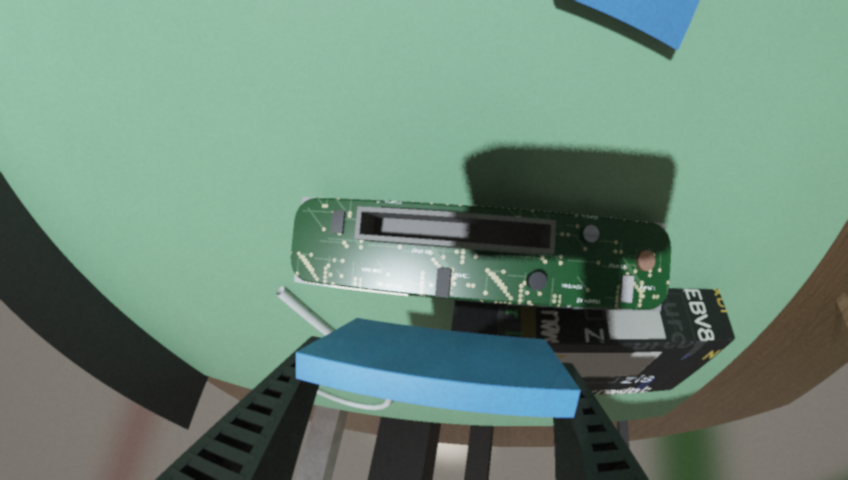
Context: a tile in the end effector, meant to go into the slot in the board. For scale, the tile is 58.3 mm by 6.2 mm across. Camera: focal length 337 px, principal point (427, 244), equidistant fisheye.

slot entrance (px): (453, 229)
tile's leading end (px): (448, 340)
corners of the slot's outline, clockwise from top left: (361, 211), (551, 224), (549, 248), (359, 234)
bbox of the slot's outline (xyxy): [359, 211, 551, 248]
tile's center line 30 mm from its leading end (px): (436, 376)
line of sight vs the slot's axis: 6 degrees
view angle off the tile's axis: 17 degrees
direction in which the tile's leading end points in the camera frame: [0.15, 0.01, 0.99]

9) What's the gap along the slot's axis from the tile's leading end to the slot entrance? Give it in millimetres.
Can't tell exactly from nearly end-on: about 0 to 3 mm. A look from the side would help.
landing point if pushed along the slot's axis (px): (448, 339)

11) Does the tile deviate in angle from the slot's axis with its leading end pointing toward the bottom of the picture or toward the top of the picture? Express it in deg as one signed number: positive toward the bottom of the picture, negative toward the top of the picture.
-2

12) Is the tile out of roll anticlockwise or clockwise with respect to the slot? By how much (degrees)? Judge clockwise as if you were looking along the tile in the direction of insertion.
clockwise, 1 degree

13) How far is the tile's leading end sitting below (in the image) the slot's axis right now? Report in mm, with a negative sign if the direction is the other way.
34

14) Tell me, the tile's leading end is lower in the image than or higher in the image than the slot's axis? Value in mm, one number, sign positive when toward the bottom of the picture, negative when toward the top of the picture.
34

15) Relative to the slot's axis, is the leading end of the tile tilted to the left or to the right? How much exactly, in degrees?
right, 1 degree
